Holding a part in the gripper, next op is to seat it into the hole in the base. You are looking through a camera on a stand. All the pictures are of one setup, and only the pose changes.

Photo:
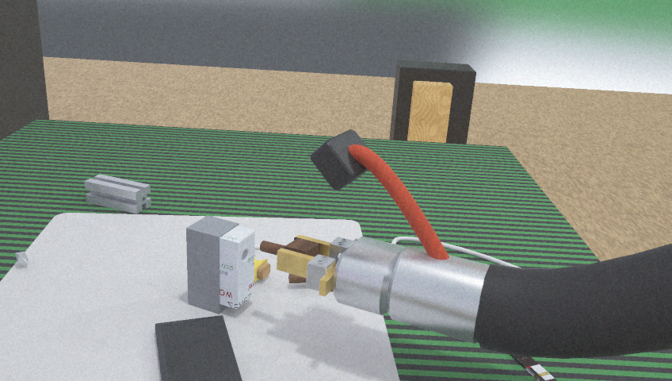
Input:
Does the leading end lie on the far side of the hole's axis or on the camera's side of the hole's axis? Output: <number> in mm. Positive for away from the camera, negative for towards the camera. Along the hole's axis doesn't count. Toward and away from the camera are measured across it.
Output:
-7.9
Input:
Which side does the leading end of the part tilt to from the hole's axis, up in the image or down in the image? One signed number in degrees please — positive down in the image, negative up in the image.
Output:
1
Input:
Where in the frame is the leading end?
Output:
(263, 245)
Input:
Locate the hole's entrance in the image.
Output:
(245, 255)
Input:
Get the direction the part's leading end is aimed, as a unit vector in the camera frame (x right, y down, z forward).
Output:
[-0.86, -0.16, 0.48]

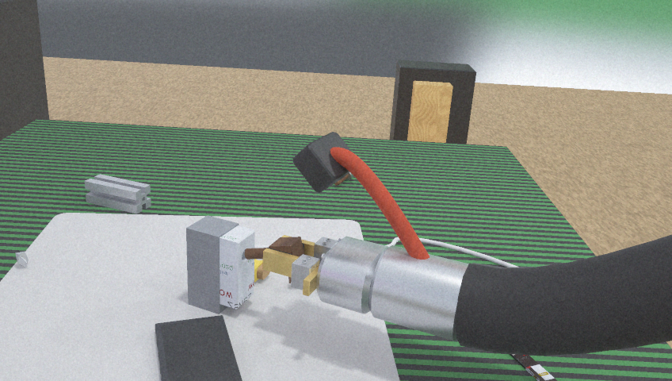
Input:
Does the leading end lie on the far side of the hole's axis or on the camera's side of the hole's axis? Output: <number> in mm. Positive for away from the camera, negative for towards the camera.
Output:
-3.3
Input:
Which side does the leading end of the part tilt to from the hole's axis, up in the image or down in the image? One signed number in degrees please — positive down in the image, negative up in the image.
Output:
14
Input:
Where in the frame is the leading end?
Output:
(247, 253)
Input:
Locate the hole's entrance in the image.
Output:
(245, 255)
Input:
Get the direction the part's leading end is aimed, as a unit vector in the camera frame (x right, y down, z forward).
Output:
[-0.90, 0.07, 0.43]

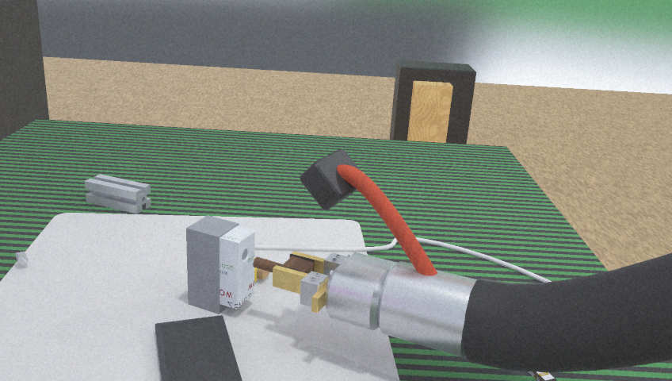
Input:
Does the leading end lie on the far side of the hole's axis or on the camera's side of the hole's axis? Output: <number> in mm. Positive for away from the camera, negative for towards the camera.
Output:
2.0
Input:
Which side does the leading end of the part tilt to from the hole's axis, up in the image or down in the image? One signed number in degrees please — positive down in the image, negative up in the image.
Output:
-1
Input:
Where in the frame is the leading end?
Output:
(255, 261)
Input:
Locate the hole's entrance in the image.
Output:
(245, 255)
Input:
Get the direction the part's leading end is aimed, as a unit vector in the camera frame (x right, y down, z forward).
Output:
[-0.92, -0.23, 0.31]

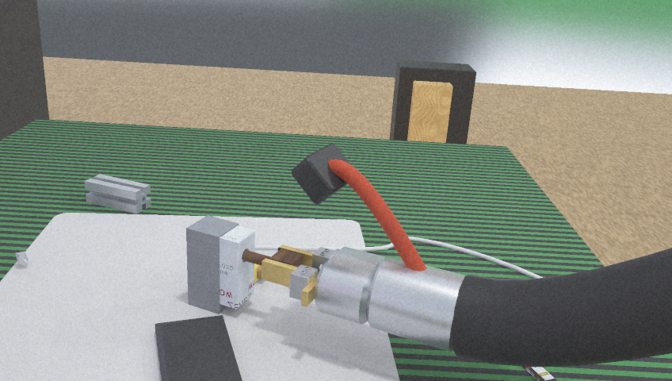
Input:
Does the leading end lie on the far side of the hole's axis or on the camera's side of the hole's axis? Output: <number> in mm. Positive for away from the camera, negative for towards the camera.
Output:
0.1
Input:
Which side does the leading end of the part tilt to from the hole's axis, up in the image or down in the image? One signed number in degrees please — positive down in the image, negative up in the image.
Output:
0
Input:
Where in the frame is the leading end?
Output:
(245, 255)
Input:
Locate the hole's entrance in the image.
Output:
(245, 255)
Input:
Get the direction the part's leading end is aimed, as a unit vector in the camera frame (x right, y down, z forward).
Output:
[-0.91, -0.20, 0.37]

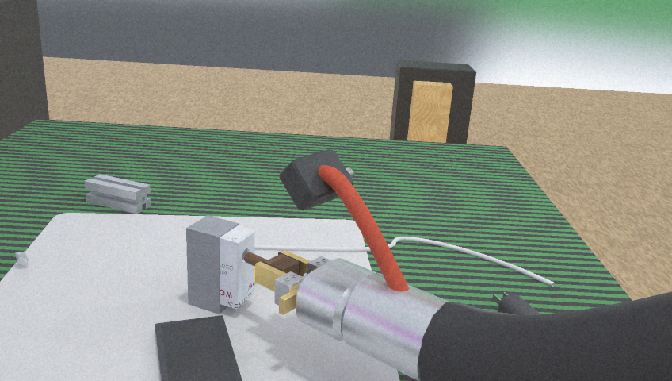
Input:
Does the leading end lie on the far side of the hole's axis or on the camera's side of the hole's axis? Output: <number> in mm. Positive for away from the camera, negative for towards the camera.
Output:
-2.3
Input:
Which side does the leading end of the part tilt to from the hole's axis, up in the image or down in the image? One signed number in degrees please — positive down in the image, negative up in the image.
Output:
-7
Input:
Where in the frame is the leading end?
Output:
(248, 257)
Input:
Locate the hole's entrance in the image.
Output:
(245, 255)
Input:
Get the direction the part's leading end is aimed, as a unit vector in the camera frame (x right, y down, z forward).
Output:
[-0.78, -0.26, 0.58]
